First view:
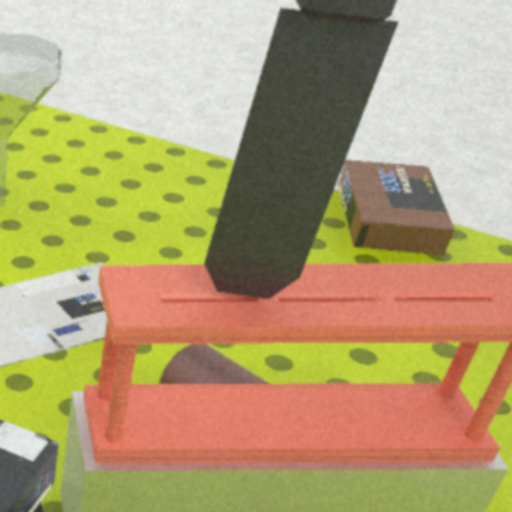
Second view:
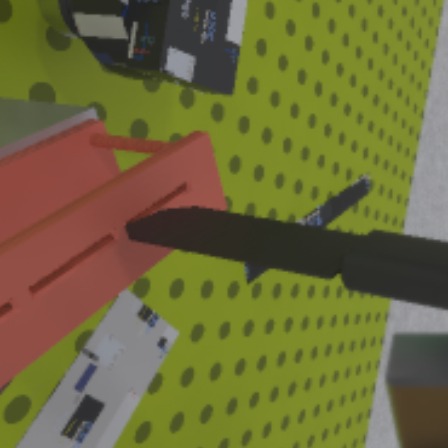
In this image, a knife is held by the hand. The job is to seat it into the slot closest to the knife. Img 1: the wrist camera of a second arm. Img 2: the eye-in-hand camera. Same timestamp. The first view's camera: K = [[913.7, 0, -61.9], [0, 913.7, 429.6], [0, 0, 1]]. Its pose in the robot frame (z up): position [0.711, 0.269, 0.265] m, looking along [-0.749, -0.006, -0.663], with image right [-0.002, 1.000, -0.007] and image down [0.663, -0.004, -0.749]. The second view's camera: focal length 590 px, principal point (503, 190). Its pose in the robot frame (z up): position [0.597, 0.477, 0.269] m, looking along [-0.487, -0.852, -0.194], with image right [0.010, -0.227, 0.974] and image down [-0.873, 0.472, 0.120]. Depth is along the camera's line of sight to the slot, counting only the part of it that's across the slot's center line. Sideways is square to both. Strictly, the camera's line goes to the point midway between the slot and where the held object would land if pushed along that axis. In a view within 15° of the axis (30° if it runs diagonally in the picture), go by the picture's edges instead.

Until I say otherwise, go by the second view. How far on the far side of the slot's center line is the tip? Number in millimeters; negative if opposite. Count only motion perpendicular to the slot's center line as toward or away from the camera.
-6.8
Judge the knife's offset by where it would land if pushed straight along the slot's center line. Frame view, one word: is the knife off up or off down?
down
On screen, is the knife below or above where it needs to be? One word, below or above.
below
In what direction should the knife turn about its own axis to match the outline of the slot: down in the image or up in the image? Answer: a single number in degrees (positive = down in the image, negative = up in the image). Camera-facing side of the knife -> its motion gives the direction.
9.1
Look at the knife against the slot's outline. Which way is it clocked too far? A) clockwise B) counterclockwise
A
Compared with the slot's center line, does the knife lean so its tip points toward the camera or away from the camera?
Away
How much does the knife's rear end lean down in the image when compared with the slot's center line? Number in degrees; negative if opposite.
1.6
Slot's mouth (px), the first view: (211, 297)
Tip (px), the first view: (243, 295)
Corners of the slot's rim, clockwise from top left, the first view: (162, 295), (258, 295), (261, 300), (164, 300)
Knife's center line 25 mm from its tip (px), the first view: (271, 212)
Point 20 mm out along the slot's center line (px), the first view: (226, 232)
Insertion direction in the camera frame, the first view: [0.01, 0.75, 0.66]
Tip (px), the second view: (144, 218)
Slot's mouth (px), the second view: (160, 205)
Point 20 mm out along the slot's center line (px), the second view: (215, 213)
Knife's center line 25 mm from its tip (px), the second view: (211, 230)
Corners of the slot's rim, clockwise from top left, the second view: (128, 223), (188, 183), (189, 189), (130, 230)
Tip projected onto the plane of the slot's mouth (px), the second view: (141, 217)
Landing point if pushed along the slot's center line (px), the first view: (242, 298)
